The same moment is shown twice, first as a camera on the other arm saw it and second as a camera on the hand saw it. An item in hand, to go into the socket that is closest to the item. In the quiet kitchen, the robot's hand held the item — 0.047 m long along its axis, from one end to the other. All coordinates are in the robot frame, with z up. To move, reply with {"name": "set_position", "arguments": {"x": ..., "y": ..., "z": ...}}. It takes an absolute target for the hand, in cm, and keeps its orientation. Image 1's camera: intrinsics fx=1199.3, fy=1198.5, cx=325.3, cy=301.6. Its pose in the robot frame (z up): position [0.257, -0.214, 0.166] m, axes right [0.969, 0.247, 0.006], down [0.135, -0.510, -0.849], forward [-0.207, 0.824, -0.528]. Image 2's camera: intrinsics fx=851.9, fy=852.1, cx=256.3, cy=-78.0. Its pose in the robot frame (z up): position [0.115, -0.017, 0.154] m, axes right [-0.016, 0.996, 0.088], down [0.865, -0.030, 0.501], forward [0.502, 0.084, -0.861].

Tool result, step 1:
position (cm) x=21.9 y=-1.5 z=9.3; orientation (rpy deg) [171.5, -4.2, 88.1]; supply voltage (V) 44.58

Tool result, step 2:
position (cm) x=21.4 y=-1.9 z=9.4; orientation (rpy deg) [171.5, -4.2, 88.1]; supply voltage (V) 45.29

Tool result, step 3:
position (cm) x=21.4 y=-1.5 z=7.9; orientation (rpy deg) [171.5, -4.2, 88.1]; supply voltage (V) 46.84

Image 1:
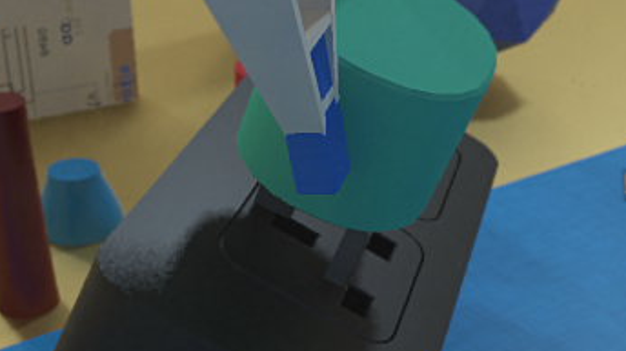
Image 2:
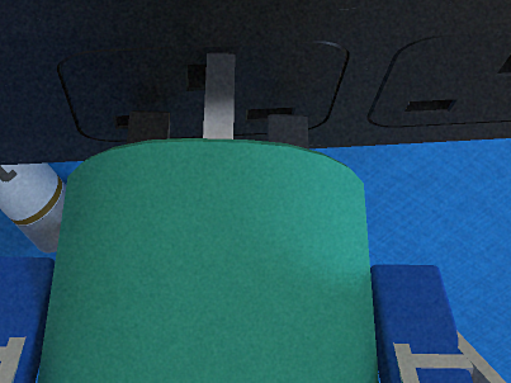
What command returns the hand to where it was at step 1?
{"name": "set_position", "arguments": {"x": 21.9, "y": -1.5, "z": 9.3}}
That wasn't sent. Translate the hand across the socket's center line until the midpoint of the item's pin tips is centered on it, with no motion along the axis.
{"name": "set_position", "arguments": {"x": 21.9, "y": -1.7, "z": 7.6}}
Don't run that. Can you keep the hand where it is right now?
{"name": "set_position", "arguments": {"x": 21.4, "y": -1.5, "z": 7.9}}
